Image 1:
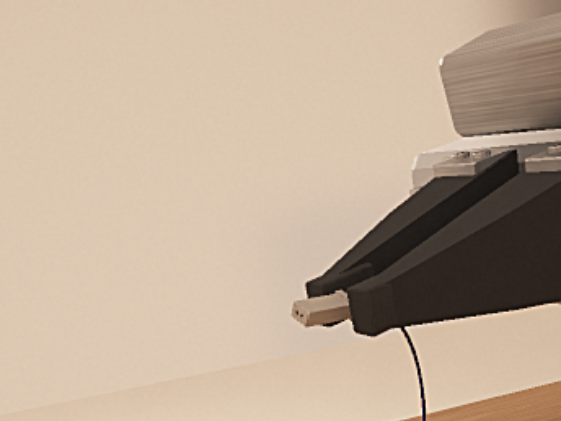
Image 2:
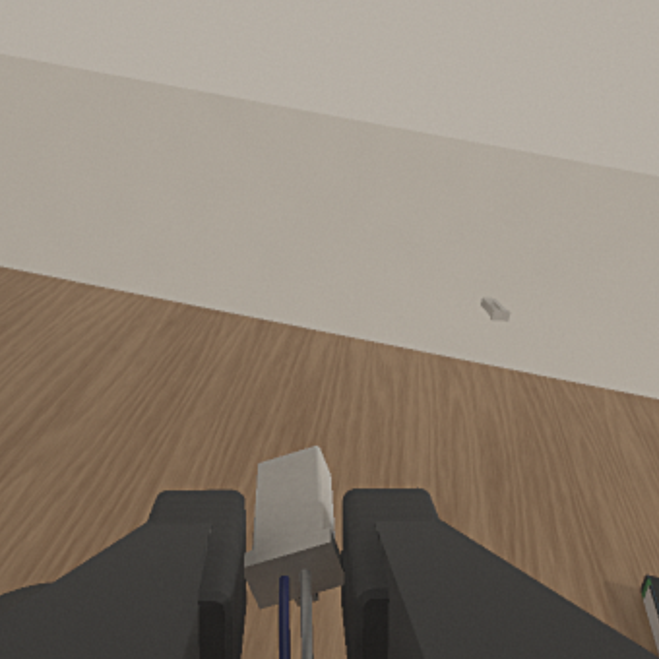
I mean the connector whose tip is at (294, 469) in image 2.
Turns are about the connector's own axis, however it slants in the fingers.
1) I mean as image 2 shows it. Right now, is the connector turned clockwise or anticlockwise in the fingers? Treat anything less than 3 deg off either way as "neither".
Anticlockwise
